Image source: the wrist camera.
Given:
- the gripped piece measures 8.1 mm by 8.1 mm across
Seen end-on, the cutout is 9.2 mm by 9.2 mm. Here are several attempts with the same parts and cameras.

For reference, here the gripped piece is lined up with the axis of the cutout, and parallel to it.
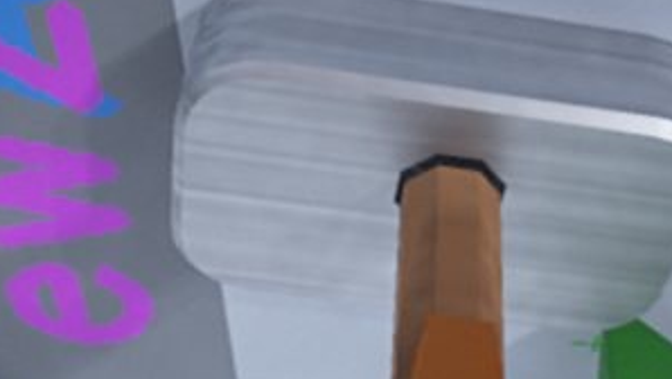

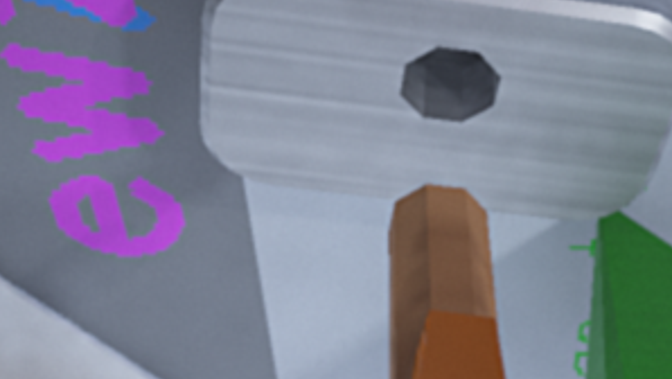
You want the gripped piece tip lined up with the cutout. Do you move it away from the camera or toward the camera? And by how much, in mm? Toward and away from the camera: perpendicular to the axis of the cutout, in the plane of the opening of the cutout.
toward, 1.2 mm
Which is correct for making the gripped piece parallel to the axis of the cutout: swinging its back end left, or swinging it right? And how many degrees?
left, 3 degrees
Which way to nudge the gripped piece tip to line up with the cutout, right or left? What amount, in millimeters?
right, 0.9 mm
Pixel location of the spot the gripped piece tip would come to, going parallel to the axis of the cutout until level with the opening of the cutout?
(440, 94)

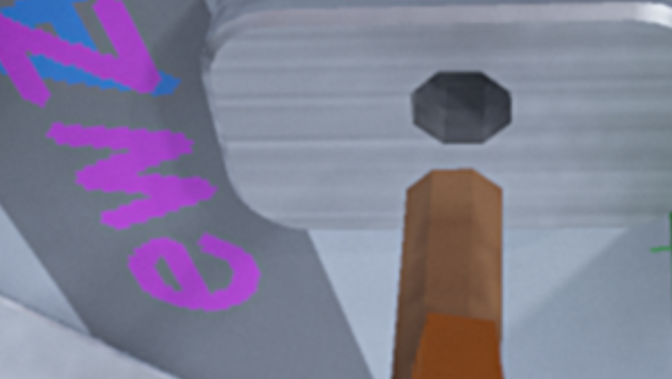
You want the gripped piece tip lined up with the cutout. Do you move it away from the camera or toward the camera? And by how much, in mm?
0.0 mm
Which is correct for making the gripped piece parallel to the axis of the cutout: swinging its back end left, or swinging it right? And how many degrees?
0 degrees
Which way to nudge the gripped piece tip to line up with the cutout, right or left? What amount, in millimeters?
right, 0.2 mm
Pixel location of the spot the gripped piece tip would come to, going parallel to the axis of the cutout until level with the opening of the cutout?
(459, 108)

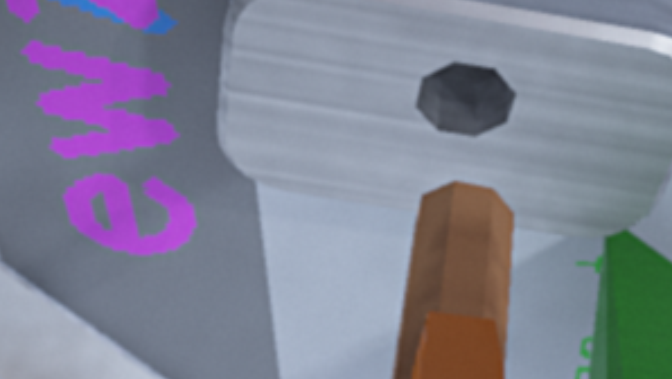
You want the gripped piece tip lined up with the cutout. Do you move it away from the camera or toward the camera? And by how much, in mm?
away, 1.3 mm
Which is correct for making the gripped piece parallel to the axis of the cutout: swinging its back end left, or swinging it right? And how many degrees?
right, 2 degrees
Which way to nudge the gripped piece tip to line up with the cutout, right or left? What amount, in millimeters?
left, 0.4 mm
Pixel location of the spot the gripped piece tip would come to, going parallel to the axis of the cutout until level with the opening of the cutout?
(470, 90)

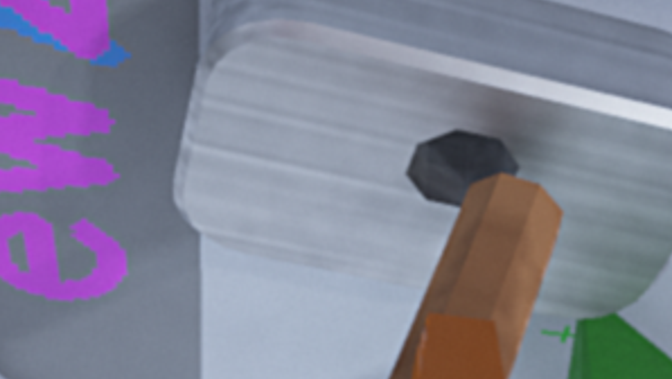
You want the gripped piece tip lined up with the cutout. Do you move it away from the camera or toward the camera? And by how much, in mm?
toward, 1.2 mm
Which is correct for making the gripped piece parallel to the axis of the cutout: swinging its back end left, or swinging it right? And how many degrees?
right, 17 degrees
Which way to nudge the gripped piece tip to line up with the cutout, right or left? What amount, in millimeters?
left, 4.5 mm
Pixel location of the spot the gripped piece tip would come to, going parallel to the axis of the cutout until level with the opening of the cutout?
(514, 179)
